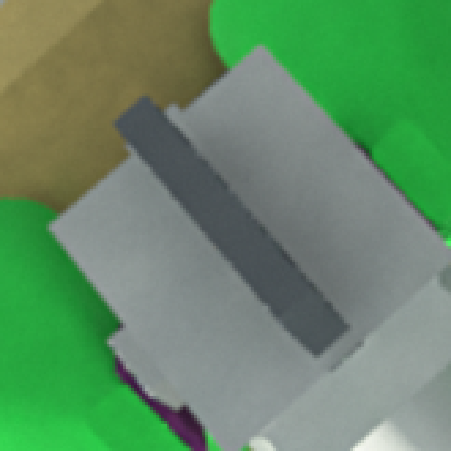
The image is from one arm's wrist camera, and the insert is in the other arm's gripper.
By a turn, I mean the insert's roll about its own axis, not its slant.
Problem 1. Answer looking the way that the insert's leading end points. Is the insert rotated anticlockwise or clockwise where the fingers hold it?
Anticlockwise
